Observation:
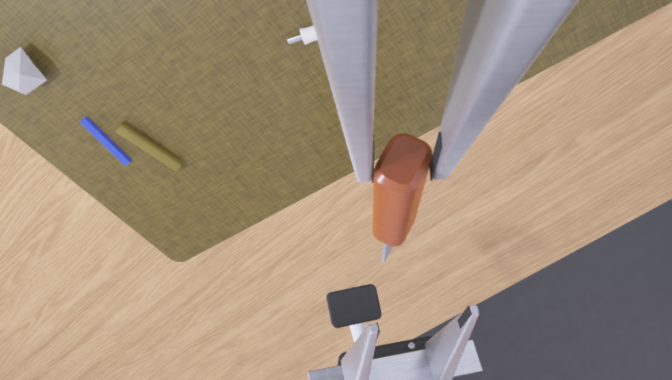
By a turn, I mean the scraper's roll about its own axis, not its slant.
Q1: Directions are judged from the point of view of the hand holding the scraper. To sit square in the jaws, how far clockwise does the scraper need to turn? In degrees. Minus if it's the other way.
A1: -30
